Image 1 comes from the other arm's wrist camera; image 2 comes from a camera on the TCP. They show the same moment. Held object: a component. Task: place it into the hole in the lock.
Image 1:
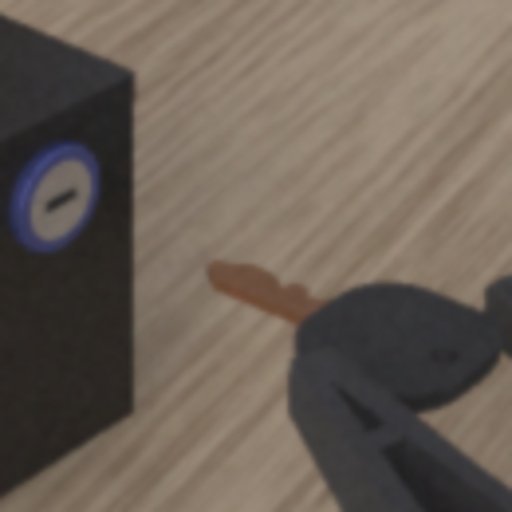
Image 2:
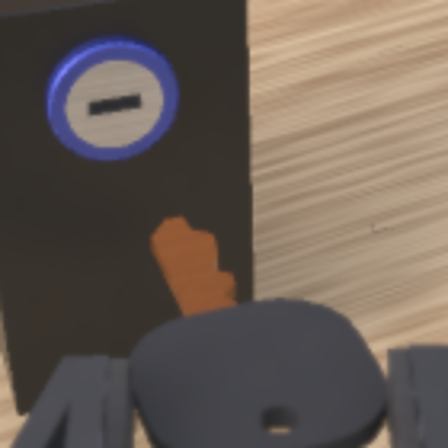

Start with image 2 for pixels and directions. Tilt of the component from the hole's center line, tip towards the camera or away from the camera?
away
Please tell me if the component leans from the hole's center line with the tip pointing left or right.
left
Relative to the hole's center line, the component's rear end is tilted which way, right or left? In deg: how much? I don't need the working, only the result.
right, 2°
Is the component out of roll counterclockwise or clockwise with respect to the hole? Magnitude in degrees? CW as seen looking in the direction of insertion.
counterclockwise, 1°
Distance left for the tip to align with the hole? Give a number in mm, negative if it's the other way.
0.9
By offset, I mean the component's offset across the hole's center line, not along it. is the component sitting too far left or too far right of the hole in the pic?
too far right
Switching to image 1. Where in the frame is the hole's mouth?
[61, 200]
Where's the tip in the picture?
[212, 267]
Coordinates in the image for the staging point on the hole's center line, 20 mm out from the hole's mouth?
[158, 248]
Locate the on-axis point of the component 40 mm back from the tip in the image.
[448, 366]
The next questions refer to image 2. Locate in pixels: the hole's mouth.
[114, 104]
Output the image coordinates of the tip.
[174, 224]
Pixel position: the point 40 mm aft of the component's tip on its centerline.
[282, 435]
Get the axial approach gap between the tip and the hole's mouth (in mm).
29.6 mm
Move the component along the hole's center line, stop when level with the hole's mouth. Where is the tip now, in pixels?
[119, 99]
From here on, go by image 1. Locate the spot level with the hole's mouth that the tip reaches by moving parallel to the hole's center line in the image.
[64, 194]
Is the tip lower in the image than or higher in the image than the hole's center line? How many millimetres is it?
higher, 1.0 mm
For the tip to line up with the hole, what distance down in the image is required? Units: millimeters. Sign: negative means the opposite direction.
1.0
